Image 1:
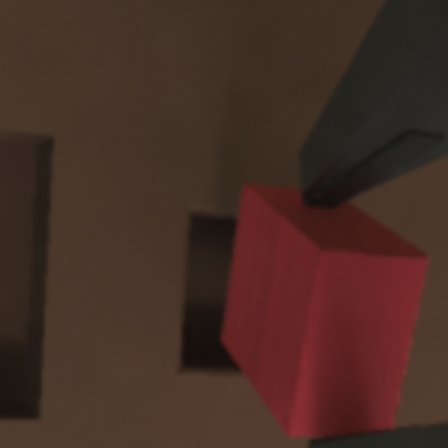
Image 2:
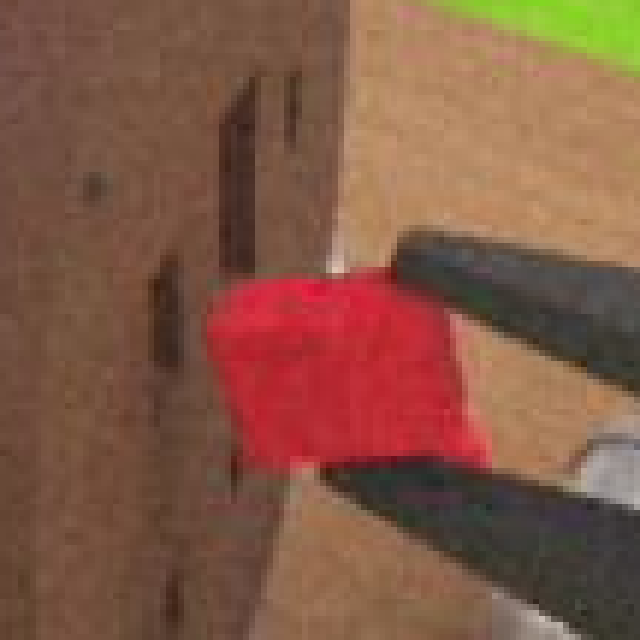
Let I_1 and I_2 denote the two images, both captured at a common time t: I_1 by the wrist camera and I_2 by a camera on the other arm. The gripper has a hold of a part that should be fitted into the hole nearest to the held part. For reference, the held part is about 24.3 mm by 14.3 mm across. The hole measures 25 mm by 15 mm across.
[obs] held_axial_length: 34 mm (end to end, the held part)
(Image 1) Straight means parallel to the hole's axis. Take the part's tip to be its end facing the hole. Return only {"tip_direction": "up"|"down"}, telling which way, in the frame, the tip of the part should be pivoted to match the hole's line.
{"tip_direction": "down"}
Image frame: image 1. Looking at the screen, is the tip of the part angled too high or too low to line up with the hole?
Too high
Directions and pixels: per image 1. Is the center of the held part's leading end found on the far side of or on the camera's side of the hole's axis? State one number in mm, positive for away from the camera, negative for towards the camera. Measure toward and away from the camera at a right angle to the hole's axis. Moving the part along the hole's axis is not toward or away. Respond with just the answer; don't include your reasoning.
2.9
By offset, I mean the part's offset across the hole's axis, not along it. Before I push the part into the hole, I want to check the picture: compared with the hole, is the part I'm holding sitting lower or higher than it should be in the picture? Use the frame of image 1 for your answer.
higher
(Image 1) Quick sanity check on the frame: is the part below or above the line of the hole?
Above
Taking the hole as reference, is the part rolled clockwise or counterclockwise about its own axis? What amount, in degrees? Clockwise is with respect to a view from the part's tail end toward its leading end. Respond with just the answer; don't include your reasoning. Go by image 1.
1° counterclockwise
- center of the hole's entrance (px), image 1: (231, 292)
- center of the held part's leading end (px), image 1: (276, 266)
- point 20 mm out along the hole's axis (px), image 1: (274, 299)
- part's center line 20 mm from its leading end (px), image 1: (320, 310)
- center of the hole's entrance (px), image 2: (167, 329)
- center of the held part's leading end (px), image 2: (233, 376)
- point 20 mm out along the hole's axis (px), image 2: (293, 348)
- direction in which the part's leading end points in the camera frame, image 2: [-0.96, 0.09, 0.27]
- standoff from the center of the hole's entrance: 11.3 mm
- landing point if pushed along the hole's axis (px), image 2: (162, 365)
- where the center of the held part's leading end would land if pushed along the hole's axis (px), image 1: (251, 264)
